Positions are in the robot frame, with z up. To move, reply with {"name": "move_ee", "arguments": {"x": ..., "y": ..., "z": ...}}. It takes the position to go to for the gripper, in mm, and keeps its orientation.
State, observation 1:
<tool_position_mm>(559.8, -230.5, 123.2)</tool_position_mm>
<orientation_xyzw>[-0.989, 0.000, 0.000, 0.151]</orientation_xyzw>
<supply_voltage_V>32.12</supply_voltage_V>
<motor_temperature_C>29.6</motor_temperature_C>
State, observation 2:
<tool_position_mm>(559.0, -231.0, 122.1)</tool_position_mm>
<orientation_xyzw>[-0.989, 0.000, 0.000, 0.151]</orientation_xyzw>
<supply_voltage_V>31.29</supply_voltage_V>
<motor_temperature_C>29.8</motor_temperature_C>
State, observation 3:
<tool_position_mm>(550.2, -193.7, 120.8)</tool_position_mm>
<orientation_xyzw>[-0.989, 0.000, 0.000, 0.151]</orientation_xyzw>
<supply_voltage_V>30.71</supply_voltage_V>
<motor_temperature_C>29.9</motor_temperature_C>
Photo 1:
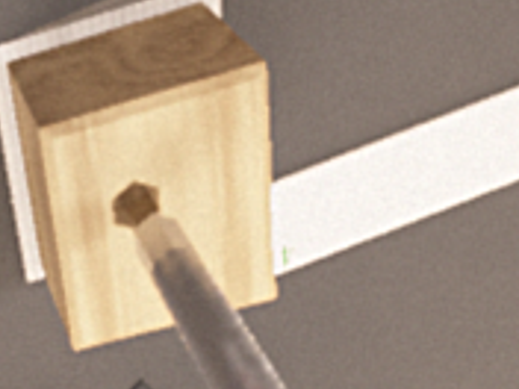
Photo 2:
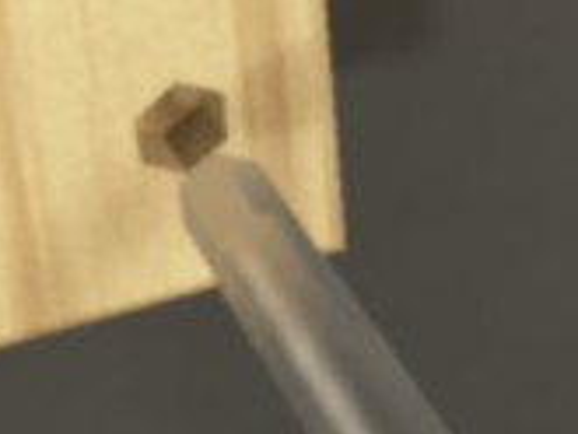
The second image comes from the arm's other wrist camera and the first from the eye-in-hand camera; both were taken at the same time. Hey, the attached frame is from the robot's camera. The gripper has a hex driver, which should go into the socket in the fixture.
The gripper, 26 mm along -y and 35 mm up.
{"name": "move_ee", "arguments": {"x": 550.2, "y": -219.7, "z": 155.8}}
